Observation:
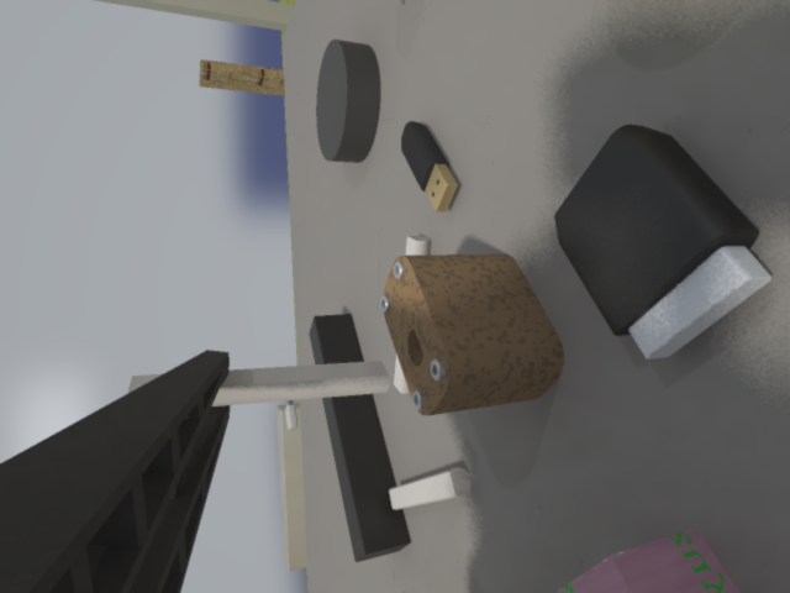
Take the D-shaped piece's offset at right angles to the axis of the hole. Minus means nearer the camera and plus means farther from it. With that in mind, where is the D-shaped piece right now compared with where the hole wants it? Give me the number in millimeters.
+16.1 mm
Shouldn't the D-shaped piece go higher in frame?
Yes
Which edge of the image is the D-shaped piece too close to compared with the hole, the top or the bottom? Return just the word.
bottom
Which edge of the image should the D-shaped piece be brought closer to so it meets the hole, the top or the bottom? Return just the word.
top
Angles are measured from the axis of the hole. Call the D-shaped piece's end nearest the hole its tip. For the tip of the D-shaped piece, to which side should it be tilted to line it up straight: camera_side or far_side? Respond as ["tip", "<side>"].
["tip", "far_side"]
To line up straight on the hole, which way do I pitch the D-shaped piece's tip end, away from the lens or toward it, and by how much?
Away from the lens, 4°
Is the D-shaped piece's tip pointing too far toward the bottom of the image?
Yes
